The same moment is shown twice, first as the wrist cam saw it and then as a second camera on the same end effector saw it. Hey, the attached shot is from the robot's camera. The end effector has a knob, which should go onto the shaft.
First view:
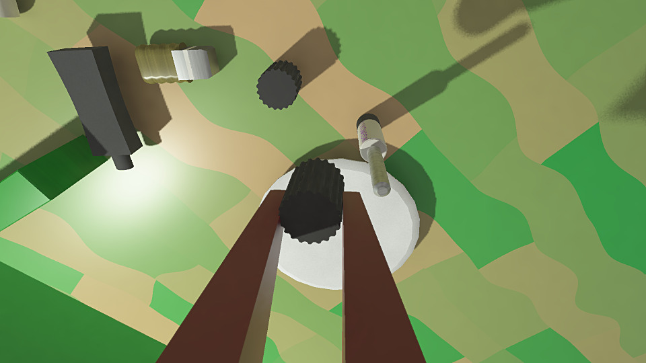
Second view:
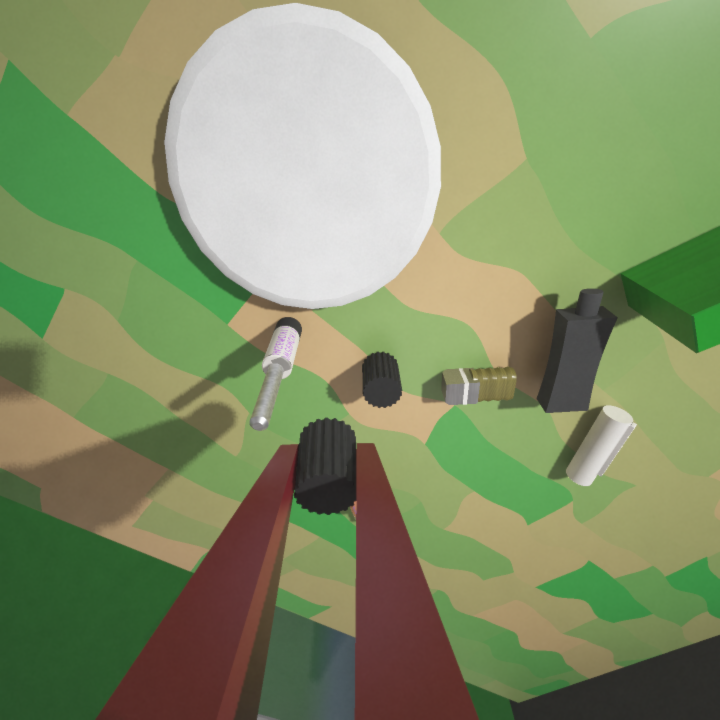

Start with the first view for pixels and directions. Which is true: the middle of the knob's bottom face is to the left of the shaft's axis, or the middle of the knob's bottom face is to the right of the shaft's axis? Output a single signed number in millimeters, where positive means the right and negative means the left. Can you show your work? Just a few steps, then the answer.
Leading end at (317, 182), shaft at (382, 191)
Gap along the axis ≈ 1.8 mm
Pushed straight on, it lands at (318, 179)
Its miss has a component of 63.5 px to the left
Scale that way ≈ 2.64 px/mm
Offset = 63.5 / 2.64 = 24.1 mm
Final answer: -24.1
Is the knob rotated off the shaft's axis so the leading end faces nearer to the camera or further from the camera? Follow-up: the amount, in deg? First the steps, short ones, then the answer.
If it were straight, the knob would be seen about 30° from end-on
It's seen about 29° from end-on
Its rear end leans 30 - 29 = 1° nearer to the camera, so its leading end points further from the camera
Final answer: Further, 1°
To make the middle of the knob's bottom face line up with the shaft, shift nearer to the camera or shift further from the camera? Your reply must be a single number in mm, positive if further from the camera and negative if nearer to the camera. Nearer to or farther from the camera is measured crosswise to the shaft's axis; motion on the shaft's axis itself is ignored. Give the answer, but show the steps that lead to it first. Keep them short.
The first view: leading end at (317, 182), shaft at (382, 191)
The second view: leading end at (327, 438), shaft at (258, 426)
Let g be the gap along the axis, d the offset away from the first view's camera, and s the offset to the right in the first view
s ≈ -24.1 mm
In the first view it looks -8.2 mm out along the axis: 0.53 g + 0.83 d + 0.15 s = -8.2
In the second view it looks -2.2 mm out along the axis: 0.69 g - 0.64 d + 0.32 s = -2.2
Solving: g = 1.8 mm, d = -6.7 mm
Final answer: 6.7
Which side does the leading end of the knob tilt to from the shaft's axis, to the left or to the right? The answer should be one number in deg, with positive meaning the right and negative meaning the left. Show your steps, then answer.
Leading end at (317, 182)
20 mm back along its center line: (311, 211)
If it were straight, that would be at (314, 213)
The difference has a component of 2.7 px to the left
At about 3.11 px/mm, that's 2.7 / 3.11 = 0.9 mm
Its rear end leans asin(0.9 / 20) = 3° that way, so its leading end points to the right
Final answer: 3
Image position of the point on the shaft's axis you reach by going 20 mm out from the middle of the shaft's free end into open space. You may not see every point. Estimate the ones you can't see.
(389, 223)
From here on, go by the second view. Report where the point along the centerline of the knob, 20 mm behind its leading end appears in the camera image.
(327, 484)
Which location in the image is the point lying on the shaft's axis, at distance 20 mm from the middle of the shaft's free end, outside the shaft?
(244, 470)
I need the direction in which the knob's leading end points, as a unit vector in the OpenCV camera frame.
[-0.06, -0.56, 0.83]
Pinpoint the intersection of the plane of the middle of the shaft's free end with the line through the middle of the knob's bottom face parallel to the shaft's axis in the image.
(328, 434)
